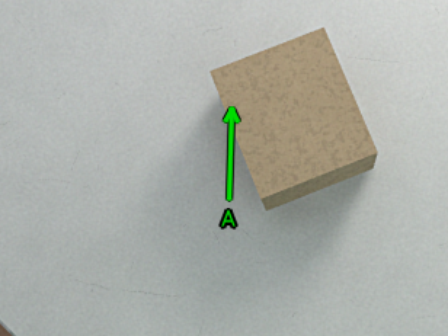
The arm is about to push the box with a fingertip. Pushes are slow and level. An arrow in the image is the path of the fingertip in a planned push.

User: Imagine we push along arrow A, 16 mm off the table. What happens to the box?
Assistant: It slides, and turns clockwise by about 15° (seen from above).
